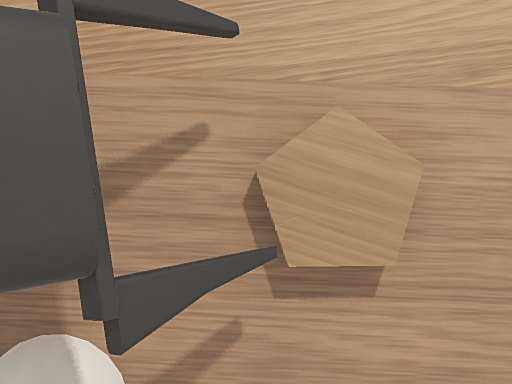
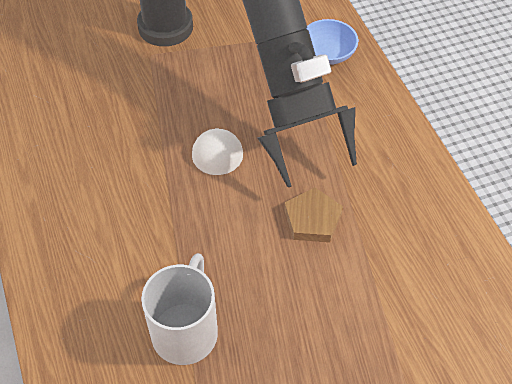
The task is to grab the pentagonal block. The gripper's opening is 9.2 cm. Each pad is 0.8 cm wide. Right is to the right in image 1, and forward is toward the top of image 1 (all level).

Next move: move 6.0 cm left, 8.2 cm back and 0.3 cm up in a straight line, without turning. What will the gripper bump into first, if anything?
Nothing
